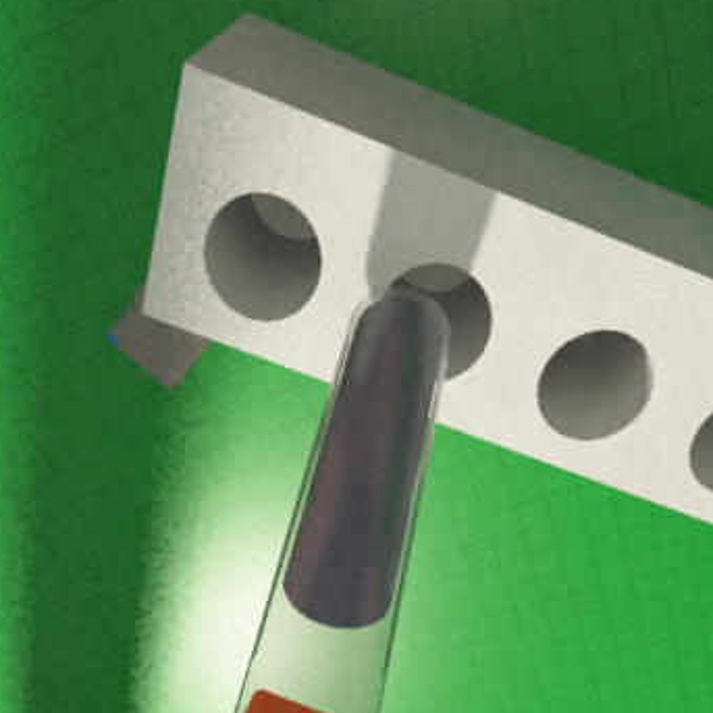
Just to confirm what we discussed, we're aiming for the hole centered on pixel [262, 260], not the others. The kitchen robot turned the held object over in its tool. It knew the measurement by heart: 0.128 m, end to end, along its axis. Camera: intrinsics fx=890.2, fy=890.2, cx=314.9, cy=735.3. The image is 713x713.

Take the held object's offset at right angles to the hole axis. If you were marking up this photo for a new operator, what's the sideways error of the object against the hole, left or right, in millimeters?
Right, 31.0 mm

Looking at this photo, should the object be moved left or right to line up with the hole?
It should be moved left.

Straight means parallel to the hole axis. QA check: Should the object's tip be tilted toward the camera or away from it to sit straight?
The tip should be tilted 14° away from the camera.

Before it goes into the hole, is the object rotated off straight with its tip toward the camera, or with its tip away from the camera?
It's rotated with its tip toward the camera.

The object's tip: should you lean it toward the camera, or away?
away

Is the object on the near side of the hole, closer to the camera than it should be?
No

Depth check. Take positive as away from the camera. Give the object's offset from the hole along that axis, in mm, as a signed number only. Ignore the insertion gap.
+1.3
